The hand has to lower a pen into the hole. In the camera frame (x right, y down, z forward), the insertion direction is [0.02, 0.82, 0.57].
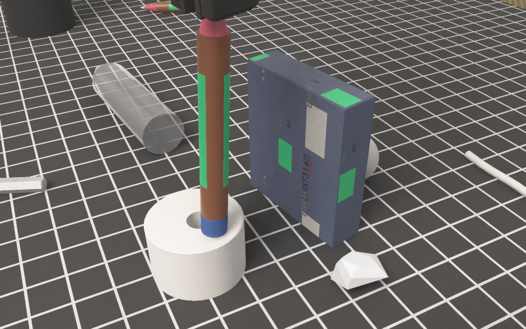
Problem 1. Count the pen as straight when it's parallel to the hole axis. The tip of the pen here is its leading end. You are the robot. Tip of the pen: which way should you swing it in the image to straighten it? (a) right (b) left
a

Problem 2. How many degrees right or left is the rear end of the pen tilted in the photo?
3.6° right.

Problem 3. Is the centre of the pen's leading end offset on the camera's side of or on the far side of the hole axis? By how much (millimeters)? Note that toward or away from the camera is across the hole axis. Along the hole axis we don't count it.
8 mm to the camera's side

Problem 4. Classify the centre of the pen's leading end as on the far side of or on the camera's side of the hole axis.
camera's side

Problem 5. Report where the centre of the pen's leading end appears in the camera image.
(214, 230)

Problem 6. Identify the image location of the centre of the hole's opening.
(199, 219)

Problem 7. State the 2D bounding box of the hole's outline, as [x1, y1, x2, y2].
[186, 211, 213, 228]

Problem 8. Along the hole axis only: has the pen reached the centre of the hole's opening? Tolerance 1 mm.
yes

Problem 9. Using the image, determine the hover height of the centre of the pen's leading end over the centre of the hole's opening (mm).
0

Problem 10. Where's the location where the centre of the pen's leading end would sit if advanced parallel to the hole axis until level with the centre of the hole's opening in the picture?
(214, 231)

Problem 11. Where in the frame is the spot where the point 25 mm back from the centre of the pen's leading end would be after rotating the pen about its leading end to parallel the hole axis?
(209, 177)
